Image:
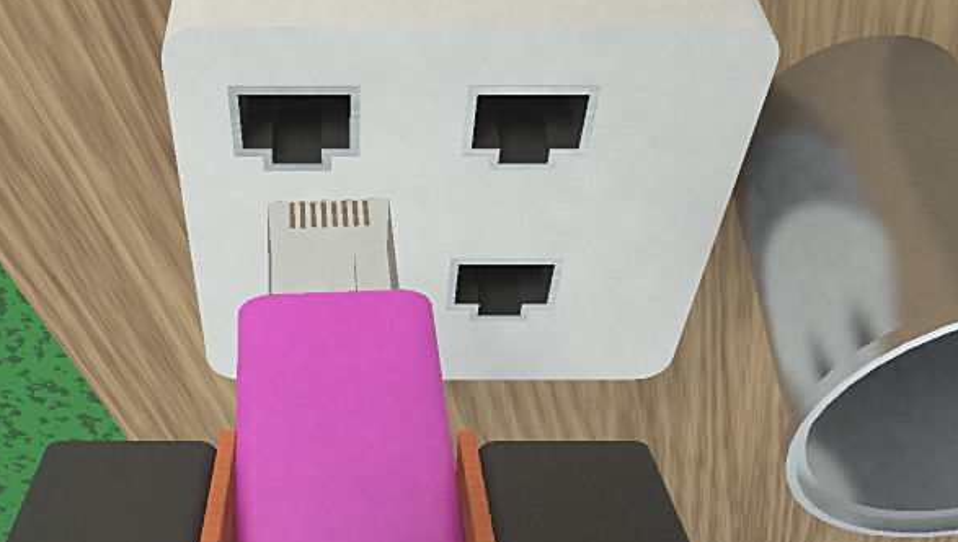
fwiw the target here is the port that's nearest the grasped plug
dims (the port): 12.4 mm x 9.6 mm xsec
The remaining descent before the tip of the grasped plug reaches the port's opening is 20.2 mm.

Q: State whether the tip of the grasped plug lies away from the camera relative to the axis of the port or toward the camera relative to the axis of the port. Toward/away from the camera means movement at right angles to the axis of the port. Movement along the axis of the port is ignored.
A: Toward

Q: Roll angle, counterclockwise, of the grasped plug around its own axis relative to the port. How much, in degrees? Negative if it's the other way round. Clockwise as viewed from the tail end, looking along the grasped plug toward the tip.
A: 0

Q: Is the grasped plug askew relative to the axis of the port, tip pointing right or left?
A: Left

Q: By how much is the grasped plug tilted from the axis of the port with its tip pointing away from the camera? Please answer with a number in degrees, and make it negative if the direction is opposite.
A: -1

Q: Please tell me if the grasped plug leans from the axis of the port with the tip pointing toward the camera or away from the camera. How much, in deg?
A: 1° toward

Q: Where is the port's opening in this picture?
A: (295, 122)

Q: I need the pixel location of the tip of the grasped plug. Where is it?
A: (328, 224)

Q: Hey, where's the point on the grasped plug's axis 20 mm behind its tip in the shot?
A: (338, 382)

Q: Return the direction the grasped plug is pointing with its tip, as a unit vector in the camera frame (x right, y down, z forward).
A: [-0.05, -0.78, 0.63]

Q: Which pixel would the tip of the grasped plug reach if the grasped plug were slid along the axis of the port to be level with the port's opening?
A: (330, 101)

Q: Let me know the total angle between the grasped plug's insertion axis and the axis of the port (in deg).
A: 3
